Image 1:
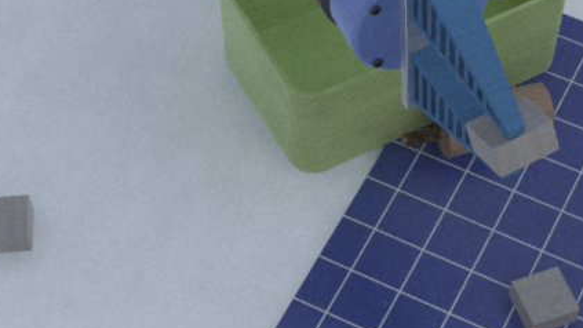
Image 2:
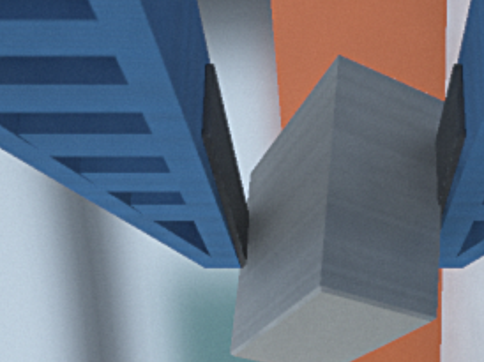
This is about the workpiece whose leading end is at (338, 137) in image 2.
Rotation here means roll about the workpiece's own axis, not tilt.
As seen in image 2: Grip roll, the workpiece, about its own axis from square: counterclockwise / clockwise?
clockwise
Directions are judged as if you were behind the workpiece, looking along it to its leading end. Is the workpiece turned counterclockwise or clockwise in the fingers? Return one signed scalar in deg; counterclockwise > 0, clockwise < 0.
-27.5
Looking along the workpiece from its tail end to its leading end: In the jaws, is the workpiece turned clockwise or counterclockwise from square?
clockwise
